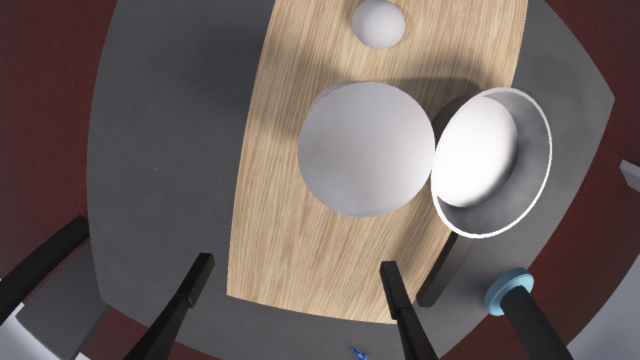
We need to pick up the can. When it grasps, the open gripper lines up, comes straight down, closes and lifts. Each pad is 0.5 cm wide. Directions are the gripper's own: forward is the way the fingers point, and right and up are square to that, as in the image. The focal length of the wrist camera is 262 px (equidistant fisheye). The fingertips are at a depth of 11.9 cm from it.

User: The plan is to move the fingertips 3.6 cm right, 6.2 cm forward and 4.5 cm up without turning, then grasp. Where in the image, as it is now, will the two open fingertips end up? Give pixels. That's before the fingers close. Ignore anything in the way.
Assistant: (296, 140) and (422, 145)

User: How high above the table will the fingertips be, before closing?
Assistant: 8.1 cm

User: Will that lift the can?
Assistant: Yes.

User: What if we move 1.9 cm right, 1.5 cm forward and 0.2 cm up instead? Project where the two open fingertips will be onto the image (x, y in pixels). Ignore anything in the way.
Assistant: (256, 242) and (408, 244)

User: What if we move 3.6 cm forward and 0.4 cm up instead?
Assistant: (233, 216) and (369, 221)
